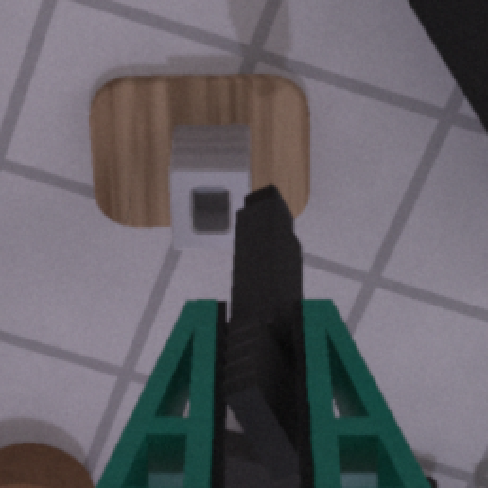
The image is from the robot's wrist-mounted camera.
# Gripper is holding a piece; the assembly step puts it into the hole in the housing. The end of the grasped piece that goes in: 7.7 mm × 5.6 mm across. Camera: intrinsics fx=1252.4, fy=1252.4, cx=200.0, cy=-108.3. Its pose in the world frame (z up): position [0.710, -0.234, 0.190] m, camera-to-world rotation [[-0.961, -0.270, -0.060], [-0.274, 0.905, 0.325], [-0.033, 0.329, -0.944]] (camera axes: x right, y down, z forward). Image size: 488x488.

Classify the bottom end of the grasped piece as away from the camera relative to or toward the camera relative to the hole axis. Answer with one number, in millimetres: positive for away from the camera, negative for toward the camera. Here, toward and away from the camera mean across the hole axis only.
-4.0
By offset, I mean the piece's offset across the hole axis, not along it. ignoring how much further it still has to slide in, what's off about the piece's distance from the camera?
it's too close
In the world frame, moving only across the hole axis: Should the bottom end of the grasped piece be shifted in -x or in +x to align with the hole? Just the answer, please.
+x
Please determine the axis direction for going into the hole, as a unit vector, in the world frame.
[0.00, 0.00, -1.00]
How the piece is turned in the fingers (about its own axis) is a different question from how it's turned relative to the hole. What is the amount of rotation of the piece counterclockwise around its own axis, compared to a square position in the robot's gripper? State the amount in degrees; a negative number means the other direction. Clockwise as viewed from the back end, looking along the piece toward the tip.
25
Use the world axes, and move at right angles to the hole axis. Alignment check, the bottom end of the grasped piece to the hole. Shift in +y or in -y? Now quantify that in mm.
+y, 6.4 mm
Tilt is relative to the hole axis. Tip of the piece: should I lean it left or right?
Left.
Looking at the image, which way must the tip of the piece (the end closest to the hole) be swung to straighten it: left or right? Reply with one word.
left
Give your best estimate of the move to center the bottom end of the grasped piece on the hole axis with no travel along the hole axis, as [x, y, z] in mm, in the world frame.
[7.7, 6.4, 0.0]
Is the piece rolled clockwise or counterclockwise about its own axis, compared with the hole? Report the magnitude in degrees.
Counterclockwise, 25°
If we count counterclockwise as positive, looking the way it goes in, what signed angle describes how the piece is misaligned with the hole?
25°
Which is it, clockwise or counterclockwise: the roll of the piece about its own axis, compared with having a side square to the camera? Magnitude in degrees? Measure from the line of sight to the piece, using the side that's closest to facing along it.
Counterclockwise, 27°
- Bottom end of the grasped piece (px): [269, 207]
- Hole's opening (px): [210, 210]
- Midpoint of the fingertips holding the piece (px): [259, 320]
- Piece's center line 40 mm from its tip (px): [266, 389]
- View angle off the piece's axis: 33°
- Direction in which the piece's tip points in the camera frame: [0.06, -0.33, 0.94]
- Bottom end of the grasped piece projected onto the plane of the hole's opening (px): [268, 189]
